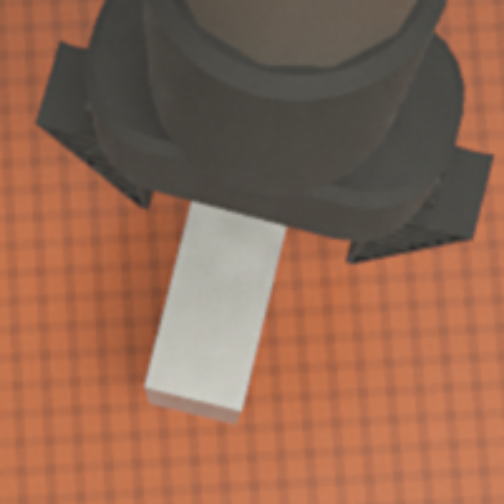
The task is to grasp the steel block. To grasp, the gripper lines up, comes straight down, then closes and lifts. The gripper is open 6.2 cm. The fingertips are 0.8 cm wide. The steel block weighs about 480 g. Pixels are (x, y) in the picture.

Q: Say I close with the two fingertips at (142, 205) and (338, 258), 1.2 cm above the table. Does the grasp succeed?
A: Yes
